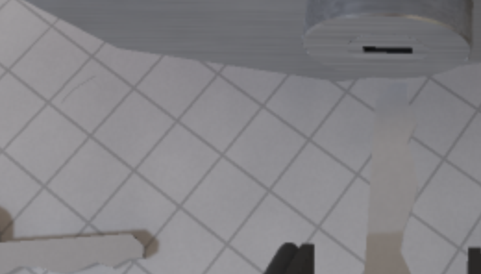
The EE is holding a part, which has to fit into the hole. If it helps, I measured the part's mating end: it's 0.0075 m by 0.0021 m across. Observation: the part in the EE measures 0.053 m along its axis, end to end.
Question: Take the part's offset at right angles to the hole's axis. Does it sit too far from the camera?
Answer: No.
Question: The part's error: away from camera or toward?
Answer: Toward the camera.
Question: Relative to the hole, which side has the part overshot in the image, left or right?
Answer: Right
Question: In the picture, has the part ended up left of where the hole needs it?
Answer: No
